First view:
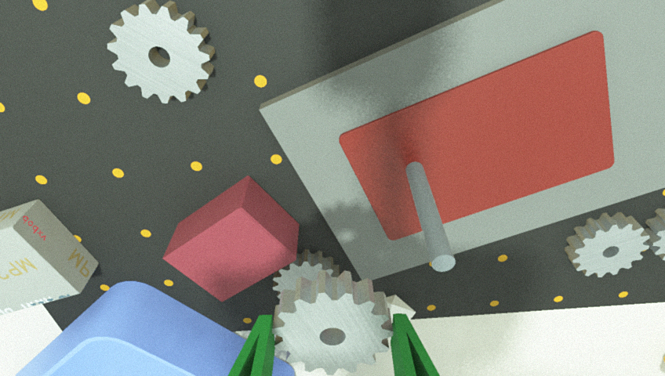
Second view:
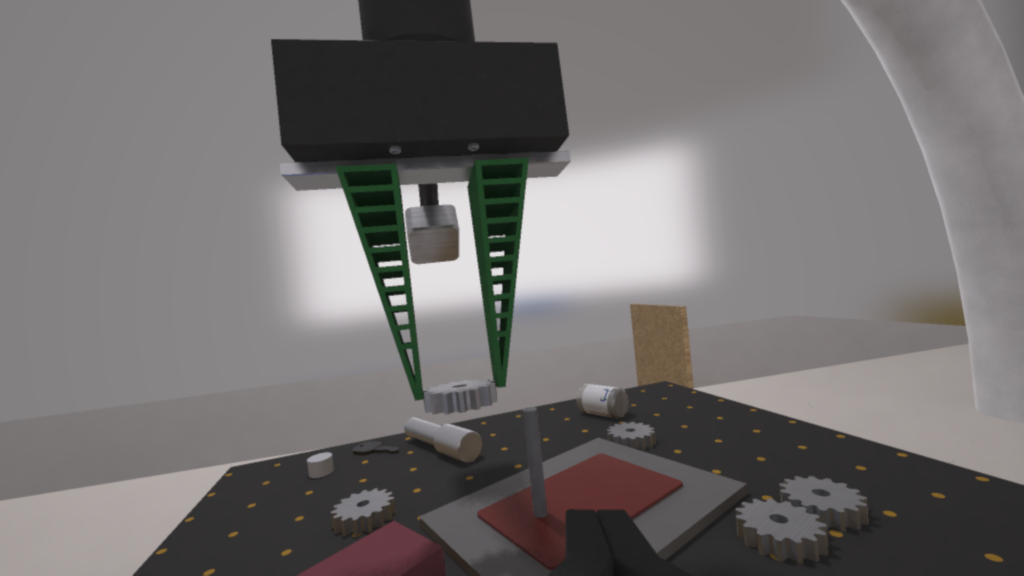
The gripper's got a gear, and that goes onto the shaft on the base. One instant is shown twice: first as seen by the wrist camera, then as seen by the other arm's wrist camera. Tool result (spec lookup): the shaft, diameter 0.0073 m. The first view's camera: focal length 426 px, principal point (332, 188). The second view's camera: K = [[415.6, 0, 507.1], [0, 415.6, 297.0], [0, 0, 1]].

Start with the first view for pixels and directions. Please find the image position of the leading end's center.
(332, 313)
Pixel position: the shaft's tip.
(443, 263)
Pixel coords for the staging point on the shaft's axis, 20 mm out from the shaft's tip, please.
(459, 315)
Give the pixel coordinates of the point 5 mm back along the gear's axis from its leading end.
(332, 326)
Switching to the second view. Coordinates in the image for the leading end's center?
(461, 404)
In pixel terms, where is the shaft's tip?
(529, 409)
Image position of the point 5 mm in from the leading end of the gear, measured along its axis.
(460, 394)
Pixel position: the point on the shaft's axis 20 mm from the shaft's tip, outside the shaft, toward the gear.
(525, 370)
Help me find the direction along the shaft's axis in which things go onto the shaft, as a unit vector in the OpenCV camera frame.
[0.11, 0.99, 0.03]
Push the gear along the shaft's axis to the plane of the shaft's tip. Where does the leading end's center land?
(464, 427)
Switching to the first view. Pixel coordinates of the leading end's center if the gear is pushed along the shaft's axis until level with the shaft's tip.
(332, 286)
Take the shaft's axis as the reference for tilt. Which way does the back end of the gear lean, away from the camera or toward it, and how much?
Toward the camera, 4 degrees.
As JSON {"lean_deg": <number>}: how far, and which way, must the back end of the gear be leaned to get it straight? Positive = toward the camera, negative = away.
{"lean_deg": -4}
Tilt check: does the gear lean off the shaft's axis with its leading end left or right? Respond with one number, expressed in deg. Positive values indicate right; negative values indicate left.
-1
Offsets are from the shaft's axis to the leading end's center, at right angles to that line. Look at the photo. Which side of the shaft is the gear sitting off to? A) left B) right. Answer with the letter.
A
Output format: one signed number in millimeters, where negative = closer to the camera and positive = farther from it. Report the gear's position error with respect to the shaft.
4.0
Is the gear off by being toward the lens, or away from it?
Away from the lens, 4.0 mm.
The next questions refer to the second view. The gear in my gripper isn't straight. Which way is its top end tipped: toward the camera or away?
Away from the camera.
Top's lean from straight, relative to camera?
4° away from the camera.
